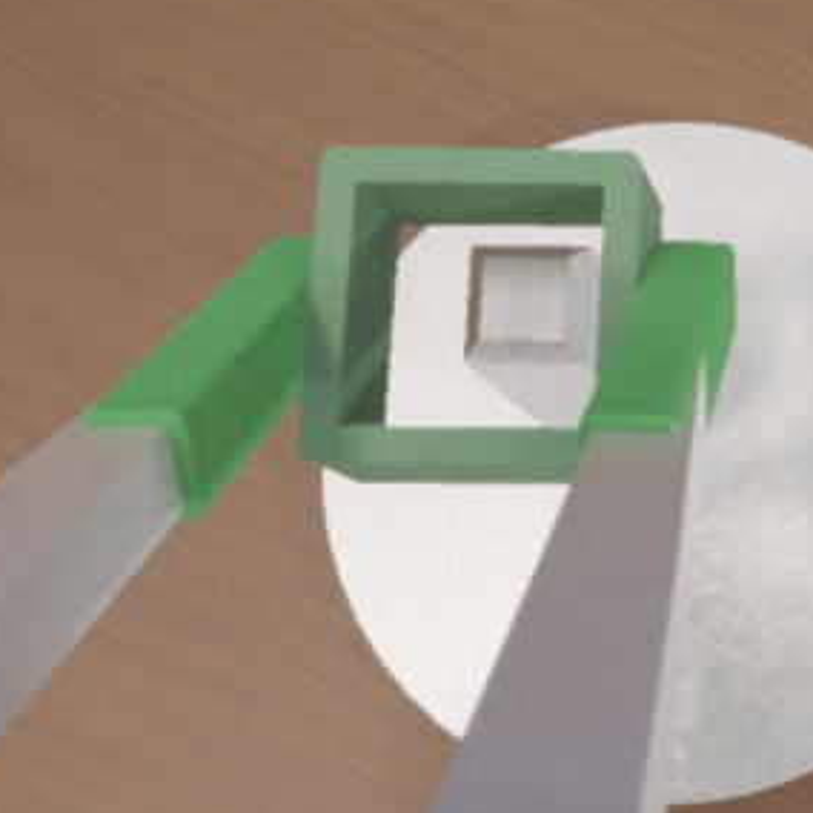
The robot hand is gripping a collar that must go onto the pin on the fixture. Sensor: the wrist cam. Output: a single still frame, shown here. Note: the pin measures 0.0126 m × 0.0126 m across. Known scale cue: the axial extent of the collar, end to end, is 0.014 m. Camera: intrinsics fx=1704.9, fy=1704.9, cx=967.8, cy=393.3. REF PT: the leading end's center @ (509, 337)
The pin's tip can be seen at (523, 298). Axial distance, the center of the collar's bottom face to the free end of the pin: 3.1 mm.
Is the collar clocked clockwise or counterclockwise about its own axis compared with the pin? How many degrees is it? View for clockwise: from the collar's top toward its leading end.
0°
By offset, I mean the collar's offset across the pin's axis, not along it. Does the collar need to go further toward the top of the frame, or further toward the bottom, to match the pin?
Further toward the top
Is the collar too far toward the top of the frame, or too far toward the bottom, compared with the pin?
Too far toward the bottom
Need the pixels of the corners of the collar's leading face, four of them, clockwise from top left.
(369, 192), (664, 196), (652, 486), (347, 484)
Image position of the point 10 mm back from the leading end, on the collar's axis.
(483, 313)
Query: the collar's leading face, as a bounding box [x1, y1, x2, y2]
[347, 192, 664, 486]
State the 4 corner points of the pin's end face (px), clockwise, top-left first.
(484, 257), (568, 258), (563, 340), (478, 339)
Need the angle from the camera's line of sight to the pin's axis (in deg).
19°
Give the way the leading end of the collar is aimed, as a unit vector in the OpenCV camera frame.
[-0.02, 0.20, 0.98]
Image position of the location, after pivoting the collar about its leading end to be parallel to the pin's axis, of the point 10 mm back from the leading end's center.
(483, 313)
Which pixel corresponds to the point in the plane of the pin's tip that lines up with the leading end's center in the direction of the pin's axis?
(516, 344)
